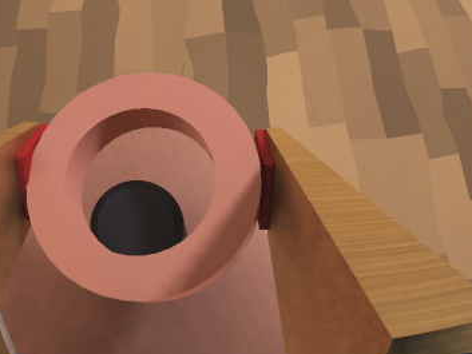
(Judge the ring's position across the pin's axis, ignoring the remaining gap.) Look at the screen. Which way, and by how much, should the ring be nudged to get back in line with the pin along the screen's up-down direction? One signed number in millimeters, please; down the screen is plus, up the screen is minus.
+6 mm
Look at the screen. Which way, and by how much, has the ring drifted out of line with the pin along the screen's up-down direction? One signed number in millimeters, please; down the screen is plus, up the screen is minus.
-6 mm
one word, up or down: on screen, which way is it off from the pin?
up
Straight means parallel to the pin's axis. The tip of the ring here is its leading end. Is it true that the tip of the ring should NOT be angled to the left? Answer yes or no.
no
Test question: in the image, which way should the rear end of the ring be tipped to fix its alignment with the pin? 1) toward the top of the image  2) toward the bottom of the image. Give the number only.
2
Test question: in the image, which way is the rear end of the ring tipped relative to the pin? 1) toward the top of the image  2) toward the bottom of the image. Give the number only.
1
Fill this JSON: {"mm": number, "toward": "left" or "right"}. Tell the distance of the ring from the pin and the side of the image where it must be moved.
{"mm": 3, "toward": "left"}
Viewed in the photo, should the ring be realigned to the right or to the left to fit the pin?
Left
